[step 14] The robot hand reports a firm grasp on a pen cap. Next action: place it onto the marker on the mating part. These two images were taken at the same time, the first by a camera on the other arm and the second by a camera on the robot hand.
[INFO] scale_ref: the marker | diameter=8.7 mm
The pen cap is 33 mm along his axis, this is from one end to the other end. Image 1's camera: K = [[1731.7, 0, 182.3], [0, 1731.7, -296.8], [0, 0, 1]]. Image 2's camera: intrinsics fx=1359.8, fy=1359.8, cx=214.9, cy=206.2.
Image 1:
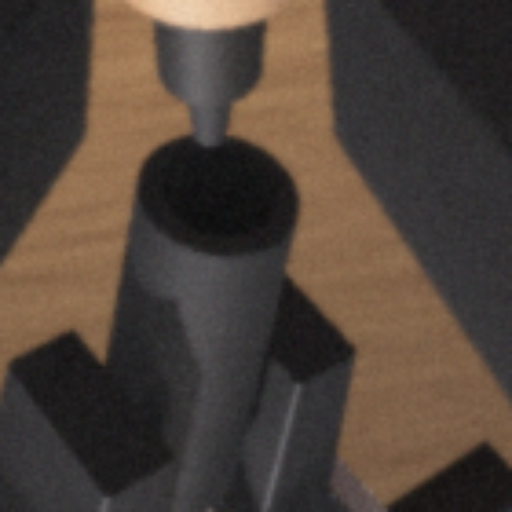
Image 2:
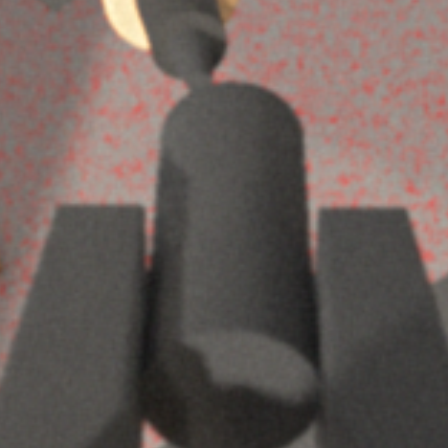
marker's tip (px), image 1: (210, 132)
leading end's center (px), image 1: (219, 189)
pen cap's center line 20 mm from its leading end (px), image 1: (184, 357)
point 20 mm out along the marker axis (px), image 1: (210, 292)
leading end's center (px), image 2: (232, 140)
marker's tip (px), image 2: (200, 84)
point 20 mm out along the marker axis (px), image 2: (237, 207)
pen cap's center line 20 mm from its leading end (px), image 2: (230, 283)
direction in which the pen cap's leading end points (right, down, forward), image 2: [0.02, -0.61, 0.79]
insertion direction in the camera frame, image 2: [-0.16, -0.59, 0.79]
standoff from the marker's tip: 9 mm
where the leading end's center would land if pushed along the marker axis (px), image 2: (216, 90)
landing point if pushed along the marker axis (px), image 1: (219, 116)
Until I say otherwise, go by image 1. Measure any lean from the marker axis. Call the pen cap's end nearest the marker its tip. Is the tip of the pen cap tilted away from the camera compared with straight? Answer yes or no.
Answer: yes
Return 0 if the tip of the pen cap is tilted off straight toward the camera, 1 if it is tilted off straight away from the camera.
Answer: 1
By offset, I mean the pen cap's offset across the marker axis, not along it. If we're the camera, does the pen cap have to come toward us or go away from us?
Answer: toward us
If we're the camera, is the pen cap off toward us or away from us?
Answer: away from us
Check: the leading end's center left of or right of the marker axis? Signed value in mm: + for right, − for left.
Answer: 1
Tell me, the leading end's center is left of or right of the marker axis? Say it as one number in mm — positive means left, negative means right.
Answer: -1
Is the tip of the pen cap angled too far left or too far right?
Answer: Too far right
